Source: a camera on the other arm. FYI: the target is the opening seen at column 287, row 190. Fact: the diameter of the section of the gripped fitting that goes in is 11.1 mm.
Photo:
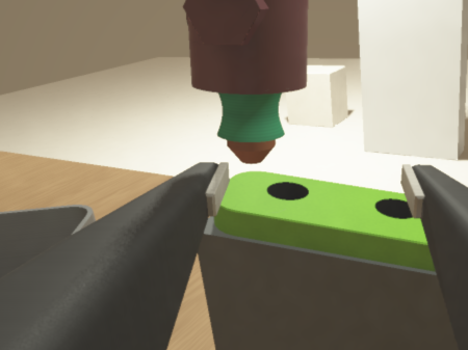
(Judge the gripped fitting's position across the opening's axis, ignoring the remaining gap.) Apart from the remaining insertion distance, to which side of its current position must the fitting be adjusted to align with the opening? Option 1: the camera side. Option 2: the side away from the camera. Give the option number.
2
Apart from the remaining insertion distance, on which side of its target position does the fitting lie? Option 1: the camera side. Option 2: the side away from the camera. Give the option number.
1
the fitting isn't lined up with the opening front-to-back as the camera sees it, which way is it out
forward, toward the camera
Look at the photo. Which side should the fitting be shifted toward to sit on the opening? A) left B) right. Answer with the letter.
B
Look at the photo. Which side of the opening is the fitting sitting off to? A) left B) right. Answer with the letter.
A
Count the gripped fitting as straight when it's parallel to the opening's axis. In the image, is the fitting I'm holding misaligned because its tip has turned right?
Yes
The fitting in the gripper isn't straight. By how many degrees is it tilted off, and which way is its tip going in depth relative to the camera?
5°, tip toward the camera
